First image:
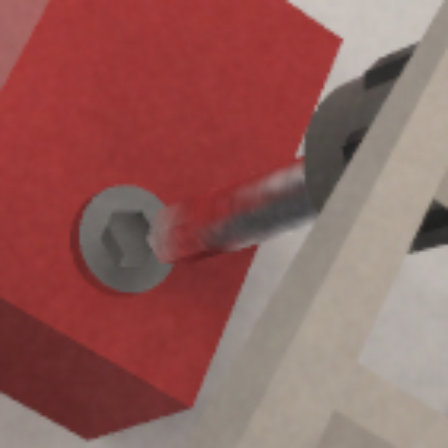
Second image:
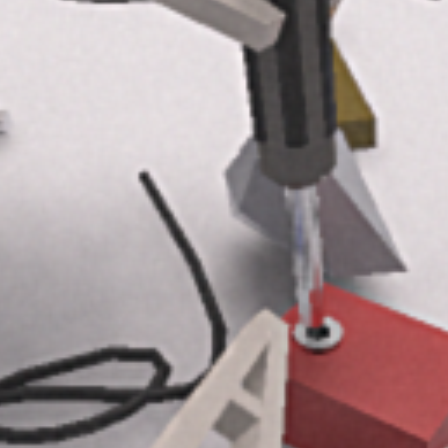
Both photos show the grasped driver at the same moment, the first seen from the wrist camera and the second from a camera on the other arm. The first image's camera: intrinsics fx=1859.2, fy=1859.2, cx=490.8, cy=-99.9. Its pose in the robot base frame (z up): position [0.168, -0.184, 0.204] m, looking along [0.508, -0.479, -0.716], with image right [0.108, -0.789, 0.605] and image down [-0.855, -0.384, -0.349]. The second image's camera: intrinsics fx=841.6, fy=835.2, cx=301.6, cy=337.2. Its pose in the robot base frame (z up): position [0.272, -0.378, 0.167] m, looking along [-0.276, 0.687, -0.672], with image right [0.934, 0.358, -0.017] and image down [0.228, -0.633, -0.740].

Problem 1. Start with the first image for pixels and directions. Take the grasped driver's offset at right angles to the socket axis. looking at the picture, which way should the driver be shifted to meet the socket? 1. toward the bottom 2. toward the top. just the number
2
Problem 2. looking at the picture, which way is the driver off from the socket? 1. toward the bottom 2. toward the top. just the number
1
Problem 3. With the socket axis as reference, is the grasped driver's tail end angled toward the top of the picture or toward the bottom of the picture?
Down
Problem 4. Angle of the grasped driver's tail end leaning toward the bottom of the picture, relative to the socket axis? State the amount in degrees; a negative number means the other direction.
3
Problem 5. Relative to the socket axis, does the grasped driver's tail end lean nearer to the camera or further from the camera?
Nearer
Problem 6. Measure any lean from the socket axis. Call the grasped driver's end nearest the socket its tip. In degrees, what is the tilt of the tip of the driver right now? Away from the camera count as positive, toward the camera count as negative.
+4°
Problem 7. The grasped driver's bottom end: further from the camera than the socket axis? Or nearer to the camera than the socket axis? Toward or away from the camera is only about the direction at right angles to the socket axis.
Further
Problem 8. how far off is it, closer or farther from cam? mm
farther, 1.4 mm
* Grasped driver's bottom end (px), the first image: (172, 237)
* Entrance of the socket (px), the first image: (129, 238)
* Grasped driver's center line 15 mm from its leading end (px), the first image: (249, 210)
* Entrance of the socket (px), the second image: (318, 331)
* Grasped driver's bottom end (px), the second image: (313, 320)
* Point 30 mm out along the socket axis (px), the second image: (317, 213)
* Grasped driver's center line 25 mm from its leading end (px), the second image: (303, 217)
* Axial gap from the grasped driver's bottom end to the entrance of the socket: 4.7 mm
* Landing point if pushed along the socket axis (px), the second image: (313, 337)
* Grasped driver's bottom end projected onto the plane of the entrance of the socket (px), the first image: (148, 248)
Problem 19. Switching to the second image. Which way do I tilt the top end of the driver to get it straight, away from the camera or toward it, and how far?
Toward the camera, 3 degrees
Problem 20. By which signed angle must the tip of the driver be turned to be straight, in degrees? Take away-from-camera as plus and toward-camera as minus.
+3°
